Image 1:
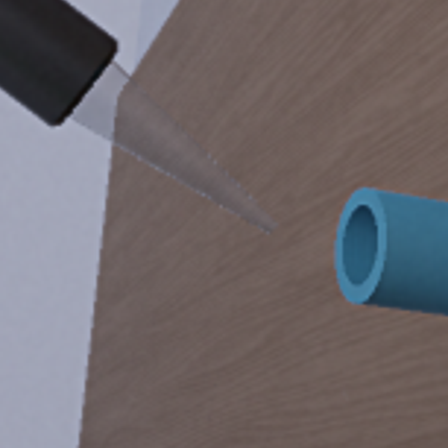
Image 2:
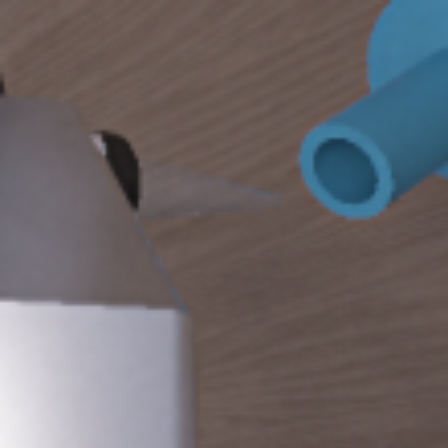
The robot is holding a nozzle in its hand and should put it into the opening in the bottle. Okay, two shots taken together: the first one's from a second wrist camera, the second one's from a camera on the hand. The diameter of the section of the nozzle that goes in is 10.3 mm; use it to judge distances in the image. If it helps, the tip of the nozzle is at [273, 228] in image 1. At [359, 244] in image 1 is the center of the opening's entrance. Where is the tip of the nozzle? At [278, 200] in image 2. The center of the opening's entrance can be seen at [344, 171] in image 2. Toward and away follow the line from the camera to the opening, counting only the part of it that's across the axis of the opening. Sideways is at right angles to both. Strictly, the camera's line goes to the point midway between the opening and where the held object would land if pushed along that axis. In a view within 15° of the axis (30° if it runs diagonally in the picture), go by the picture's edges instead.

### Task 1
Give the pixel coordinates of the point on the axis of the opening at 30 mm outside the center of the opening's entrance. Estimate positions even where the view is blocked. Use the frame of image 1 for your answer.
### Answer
[160, 214]
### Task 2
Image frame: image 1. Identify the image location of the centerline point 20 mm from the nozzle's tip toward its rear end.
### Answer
[164, 144]
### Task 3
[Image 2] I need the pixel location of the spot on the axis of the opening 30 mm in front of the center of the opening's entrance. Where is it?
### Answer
[223, 254]
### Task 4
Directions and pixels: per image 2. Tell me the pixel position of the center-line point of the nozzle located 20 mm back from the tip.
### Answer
[180, 192]
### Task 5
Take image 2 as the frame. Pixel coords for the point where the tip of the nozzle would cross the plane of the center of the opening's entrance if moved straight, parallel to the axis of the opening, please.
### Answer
[325, 169]
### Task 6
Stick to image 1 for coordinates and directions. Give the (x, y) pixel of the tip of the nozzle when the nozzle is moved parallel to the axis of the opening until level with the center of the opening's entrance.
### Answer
[349, 239]
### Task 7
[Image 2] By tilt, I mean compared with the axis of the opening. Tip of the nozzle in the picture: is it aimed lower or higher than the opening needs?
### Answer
lower
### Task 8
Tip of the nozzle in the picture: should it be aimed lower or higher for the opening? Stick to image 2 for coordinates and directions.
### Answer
higher
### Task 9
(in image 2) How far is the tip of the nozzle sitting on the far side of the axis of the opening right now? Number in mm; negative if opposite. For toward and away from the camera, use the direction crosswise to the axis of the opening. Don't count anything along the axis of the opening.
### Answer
2.8
